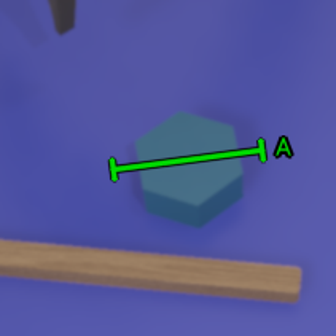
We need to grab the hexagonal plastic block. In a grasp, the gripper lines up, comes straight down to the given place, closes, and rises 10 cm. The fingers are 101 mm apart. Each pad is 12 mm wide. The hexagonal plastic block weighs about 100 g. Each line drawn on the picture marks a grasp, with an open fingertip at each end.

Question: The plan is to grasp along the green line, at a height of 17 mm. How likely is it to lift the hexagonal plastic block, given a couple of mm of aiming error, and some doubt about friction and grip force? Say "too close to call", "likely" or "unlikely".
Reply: likely
